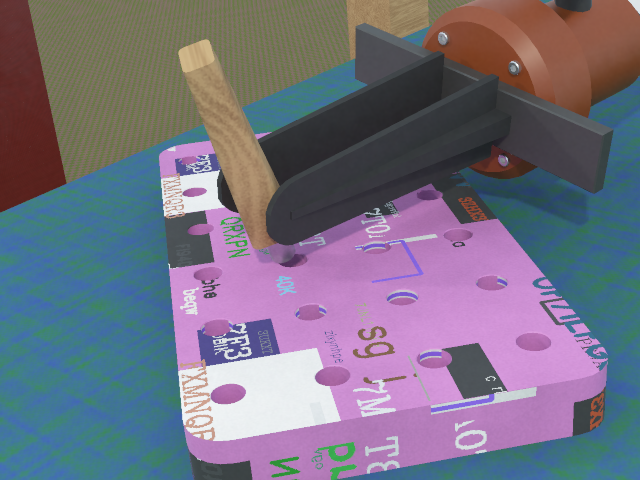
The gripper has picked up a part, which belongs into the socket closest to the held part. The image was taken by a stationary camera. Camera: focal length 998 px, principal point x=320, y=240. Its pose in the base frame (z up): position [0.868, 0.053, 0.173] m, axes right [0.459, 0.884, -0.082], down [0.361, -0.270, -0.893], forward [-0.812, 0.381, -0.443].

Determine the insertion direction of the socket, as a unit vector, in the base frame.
[0.00, 0.00, -1.00]

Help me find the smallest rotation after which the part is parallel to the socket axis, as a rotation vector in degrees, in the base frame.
[-18, -10, 0]

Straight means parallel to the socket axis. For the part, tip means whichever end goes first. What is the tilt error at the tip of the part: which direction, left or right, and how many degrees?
Right, 12.8°

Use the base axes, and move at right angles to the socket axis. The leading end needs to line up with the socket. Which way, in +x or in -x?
+x

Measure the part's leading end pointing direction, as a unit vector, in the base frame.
[-0.17, 0.31, -0.94]

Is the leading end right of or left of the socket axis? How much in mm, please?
Left, 3 mm

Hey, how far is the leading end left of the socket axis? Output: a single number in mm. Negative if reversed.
3

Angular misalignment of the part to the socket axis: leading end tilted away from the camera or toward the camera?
Away

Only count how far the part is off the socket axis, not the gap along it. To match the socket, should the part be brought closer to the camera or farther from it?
Closer

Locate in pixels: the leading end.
x=283, y=254

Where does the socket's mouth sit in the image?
x=293, y=260

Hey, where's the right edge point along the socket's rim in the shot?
x=307, y=258

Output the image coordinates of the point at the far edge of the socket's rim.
x=292, y=253

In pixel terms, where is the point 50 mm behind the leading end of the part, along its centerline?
x=234, y=141

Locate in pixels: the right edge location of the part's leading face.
x=295, y=251

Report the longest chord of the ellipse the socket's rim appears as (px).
29 px

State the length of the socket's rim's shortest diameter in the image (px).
13 px

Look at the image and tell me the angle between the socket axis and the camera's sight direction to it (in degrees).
62.7°

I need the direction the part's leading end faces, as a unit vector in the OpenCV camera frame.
[0.28, 0.69, 0.67]

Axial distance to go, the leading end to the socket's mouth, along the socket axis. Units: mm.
2 mm

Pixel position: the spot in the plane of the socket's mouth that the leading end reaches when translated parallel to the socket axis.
x=284, y=259

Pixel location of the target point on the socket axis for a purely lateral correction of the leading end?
x=292, y=254

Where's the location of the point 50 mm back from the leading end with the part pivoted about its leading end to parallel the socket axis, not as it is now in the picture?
x=267, y=113
